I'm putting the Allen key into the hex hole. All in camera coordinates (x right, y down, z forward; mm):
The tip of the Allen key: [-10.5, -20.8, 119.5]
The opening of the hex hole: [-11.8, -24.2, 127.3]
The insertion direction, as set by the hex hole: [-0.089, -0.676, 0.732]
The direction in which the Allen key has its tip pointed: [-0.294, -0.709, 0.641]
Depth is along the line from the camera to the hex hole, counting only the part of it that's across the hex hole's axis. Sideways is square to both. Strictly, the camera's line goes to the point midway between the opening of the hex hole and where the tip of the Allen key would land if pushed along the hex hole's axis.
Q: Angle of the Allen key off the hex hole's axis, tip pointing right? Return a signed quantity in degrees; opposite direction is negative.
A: -12
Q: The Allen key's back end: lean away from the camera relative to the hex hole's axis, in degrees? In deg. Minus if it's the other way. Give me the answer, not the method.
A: 5
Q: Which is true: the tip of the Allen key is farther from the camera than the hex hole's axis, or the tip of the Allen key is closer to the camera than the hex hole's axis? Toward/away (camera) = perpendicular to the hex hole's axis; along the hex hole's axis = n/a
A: closer
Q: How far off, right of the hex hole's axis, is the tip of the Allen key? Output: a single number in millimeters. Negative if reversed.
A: 0.6
